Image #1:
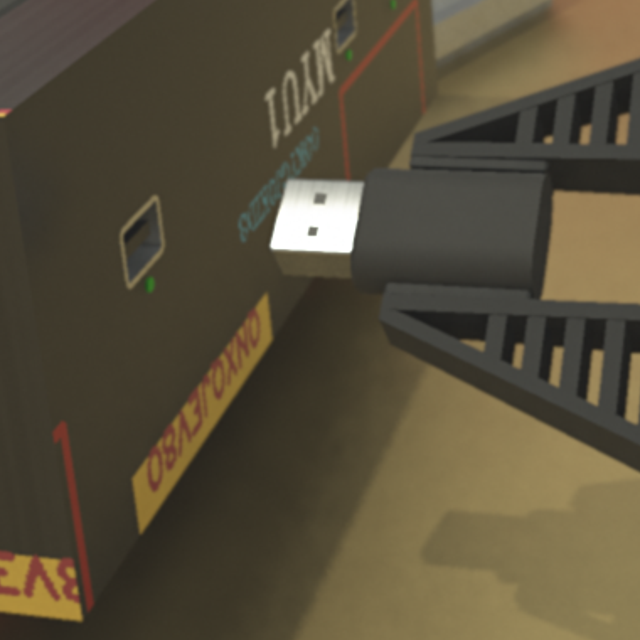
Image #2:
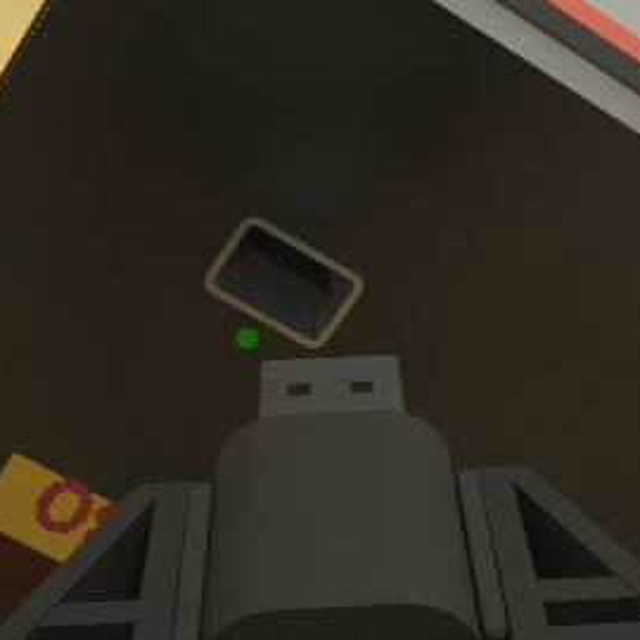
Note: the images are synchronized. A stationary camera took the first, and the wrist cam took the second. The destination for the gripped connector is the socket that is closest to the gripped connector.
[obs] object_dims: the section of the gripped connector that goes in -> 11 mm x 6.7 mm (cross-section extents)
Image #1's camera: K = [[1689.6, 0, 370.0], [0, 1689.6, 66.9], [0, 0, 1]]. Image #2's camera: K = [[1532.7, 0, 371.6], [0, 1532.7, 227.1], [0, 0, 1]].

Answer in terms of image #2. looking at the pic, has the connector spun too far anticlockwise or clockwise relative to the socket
anticlockwise
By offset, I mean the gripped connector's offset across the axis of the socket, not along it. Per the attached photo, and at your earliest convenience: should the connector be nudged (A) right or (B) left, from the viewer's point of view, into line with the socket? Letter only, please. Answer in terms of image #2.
B
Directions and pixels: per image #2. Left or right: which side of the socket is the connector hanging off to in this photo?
right
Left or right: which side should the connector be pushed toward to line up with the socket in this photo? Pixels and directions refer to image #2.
left
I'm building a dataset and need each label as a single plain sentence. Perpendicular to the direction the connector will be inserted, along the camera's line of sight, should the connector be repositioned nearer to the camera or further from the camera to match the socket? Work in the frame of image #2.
It should be repositioned nearer to the camera.
